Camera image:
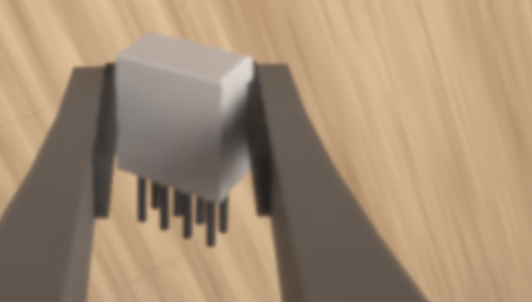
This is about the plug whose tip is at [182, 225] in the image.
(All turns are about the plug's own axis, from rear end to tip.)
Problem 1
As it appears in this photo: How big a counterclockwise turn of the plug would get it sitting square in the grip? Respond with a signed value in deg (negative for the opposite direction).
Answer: 30
